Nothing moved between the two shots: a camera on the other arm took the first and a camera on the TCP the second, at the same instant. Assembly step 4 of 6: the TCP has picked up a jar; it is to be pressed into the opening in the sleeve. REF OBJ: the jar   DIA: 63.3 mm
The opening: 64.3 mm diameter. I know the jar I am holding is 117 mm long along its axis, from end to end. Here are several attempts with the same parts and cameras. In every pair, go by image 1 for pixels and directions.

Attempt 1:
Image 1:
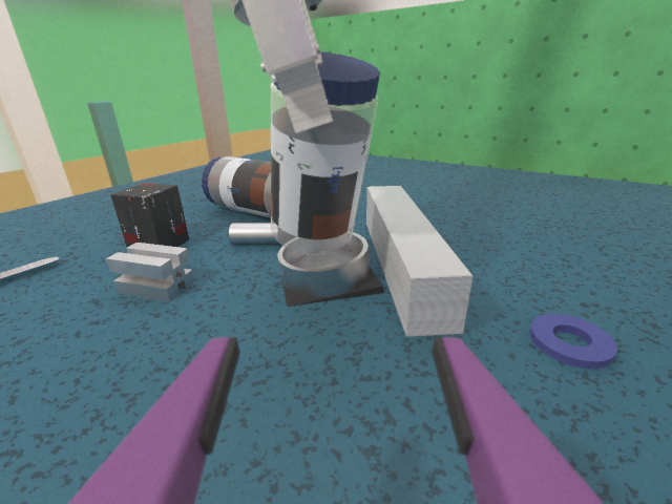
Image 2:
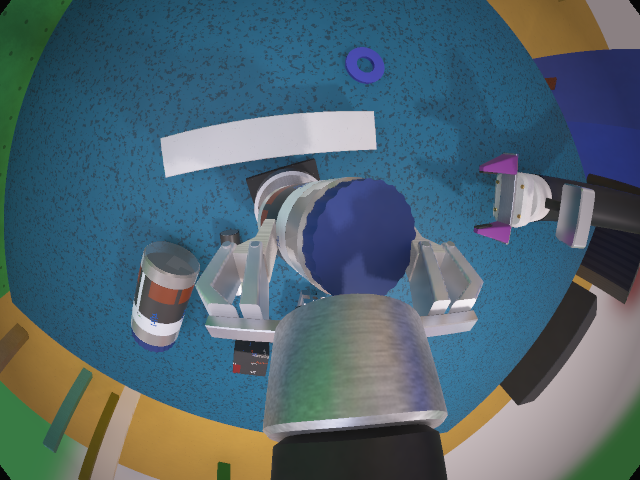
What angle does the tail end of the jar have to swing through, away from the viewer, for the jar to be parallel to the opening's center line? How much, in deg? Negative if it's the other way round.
15

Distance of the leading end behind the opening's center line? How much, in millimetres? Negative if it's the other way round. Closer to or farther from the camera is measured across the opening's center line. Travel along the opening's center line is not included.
2.8
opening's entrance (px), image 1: (322, 248)
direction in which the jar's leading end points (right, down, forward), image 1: [-0.12, 0.75, 0.65]

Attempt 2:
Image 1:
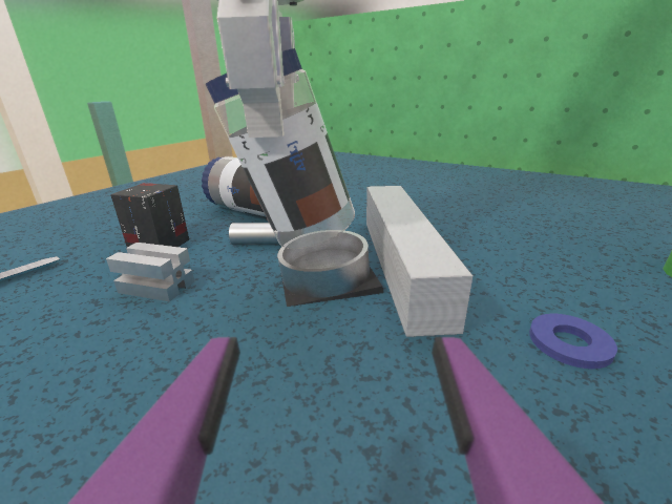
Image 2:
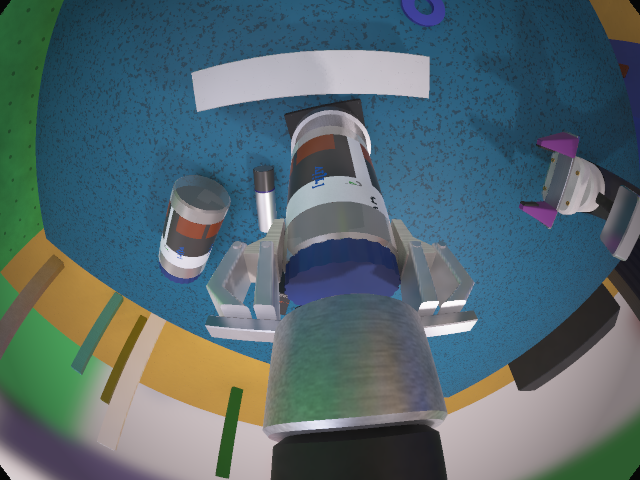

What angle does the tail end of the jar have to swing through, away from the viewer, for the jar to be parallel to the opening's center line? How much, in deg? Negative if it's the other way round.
0

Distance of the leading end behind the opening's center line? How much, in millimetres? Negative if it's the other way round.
1.7
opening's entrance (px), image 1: (322, 248)
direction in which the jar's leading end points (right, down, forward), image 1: [0.33, 0.83, 0.45]
